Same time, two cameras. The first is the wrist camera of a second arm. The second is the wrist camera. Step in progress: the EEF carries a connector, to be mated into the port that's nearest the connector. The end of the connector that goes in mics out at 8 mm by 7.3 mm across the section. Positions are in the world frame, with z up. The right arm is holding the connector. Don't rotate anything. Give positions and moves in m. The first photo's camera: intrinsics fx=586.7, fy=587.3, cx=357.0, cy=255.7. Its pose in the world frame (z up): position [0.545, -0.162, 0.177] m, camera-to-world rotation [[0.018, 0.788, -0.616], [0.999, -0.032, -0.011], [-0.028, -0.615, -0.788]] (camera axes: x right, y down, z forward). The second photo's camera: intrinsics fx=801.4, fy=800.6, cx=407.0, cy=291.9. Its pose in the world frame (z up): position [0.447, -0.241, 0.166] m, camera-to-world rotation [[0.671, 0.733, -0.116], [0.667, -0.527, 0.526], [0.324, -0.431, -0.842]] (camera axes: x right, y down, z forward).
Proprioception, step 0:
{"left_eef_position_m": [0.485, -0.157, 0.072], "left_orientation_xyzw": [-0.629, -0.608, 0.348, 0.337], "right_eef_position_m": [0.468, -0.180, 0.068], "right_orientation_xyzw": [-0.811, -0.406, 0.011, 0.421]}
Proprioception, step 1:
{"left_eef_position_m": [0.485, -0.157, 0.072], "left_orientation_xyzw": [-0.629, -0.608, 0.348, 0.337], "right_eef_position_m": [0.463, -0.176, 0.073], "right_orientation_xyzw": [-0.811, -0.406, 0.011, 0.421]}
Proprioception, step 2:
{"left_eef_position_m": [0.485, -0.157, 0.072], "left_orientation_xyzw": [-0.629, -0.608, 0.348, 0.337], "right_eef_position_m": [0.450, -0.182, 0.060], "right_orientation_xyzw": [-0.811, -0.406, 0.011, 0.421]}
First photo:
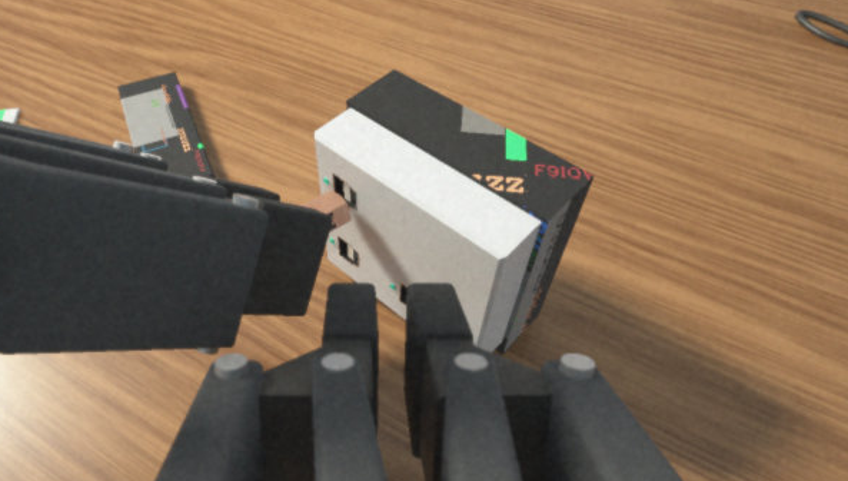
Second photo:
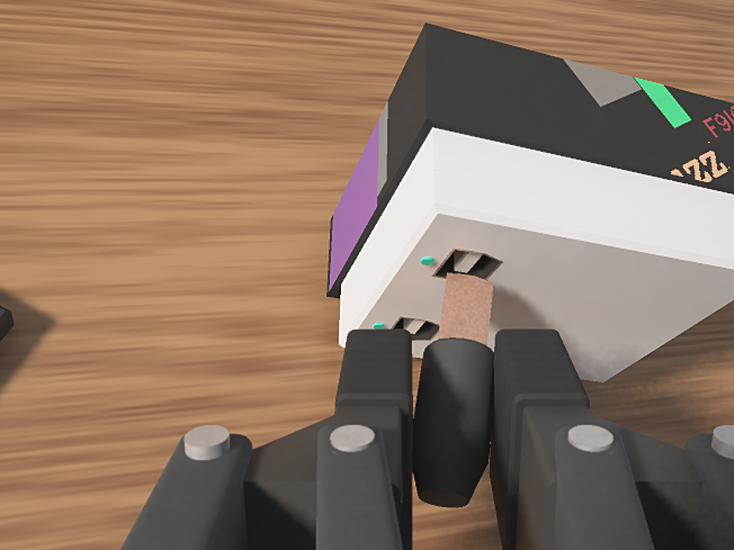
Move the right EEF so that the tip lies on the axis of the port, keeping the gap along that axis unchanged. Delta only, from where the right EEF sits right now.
[-0.001, -0.001, 0.003]
